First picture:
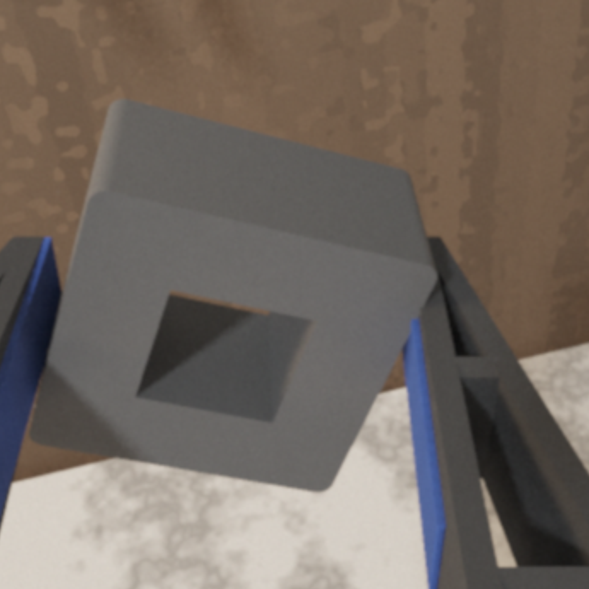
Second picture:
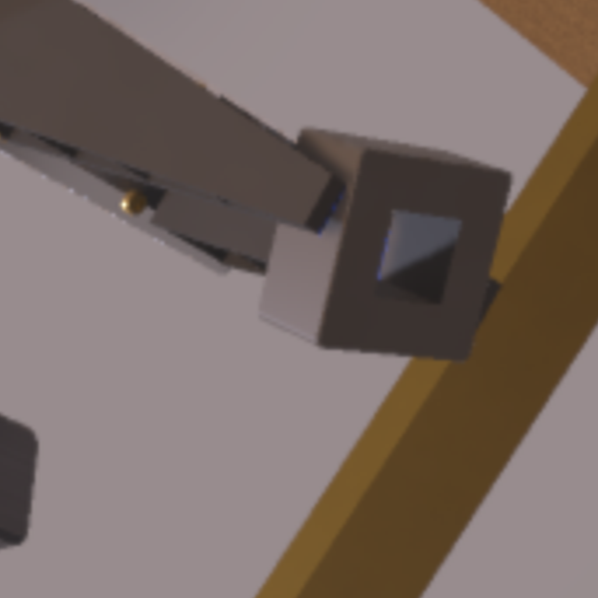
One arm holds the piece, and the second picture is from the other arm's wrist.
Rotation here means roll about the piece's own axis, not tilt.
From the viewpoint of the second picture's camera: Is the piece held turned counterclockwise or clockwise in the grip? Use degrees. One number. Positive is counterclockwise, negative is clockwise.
+18

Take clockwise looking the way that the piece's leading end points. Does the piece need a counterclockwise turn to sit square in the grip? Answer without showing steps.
yes

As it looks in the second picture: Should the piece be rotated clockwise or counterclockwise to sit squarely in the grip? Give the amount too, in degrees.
clockwise, 18 deg

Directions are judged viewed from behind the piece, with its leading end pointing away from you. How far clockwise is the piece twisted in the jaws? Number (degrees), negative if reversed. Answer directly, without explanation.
+18
